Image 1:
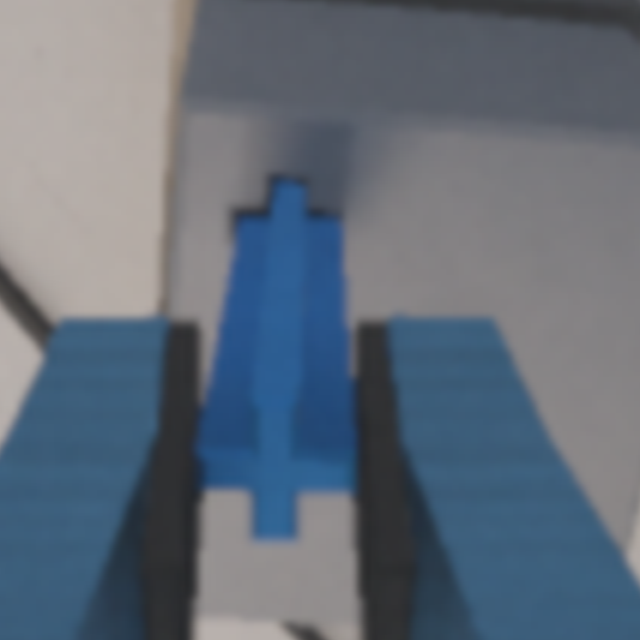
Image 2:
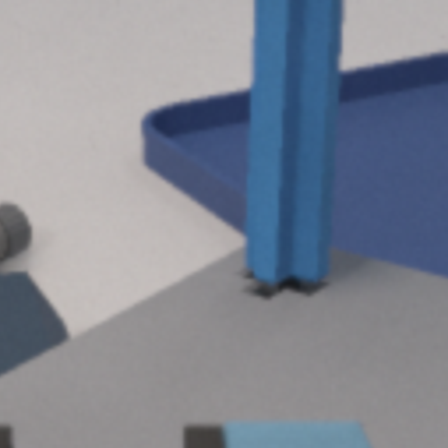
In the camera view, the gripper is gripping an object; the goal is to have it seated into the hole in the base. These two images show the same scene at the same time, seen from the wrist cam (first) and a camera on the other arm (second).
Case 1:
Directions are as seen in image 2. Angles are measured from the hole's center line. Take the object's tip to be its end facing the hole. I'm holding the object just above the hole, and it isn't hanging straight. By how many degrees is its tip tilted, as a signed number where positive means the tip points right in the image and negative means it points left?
-2°

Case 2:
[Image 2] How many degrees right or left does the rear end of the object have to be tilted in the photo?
2° left.

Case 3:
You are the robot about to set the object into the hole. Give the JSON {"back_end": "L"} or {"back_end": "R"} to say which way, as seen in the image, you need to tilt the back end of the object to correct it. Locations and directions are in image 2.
{"back_end": "L"}

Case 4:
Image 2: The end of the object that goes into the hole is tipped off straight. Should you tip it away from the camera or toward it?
away

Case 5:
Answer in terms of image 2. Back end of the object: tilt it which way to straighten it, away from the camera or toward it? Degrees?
Toward the camera, 7°
